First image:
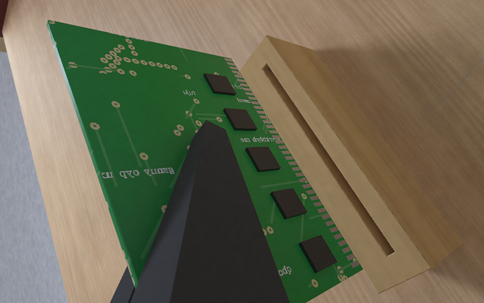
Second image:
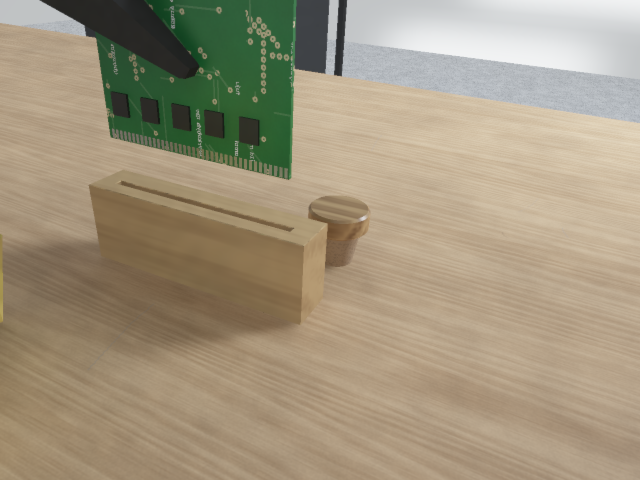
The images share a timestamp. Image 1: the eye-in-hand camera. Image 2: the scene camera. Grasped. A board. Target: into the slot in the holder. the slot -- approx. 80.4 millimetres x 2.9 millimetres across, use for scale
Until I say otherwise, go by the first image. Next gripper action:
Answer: It's lined up and straight, so push it straight in.
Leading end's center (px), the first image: (286, 149)
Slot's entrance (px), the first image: (319, 147)
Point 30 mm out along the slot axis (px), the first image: (261, 149)
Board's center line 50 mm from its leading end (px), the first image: (137, 156)
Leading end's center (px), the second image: (194, 156)
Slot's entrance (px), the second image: (198, 204)
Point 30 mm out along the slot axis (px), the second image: (193, 127)
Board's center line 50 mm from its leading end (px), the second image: (184, 7)
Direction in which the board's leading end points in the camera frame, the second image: [-0.05, 0.87, 0.49]
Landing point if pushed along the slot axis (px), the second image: (197, 204)
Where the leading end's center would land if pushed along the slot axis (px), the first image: (320, 148)
